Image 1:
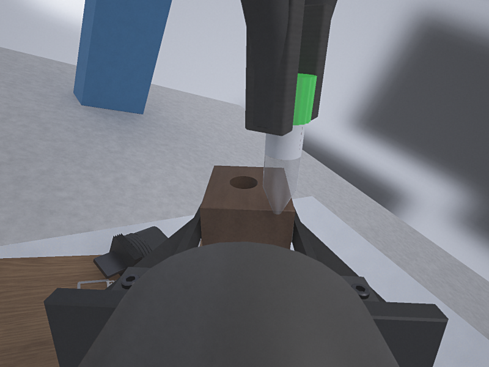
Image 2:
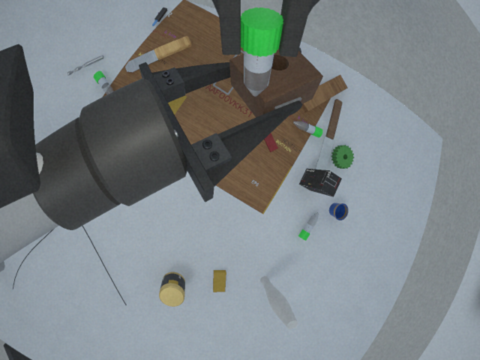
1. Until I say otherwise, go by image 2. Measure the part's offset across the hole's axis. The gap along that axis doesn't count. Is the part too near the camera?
Yes
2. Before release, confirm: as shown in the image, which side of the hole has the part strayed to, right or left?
Left
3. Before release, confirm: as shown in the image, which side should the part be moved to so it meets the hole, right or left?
Right
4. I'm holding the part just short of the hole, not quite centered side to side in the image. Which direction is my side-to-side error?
Leftward.
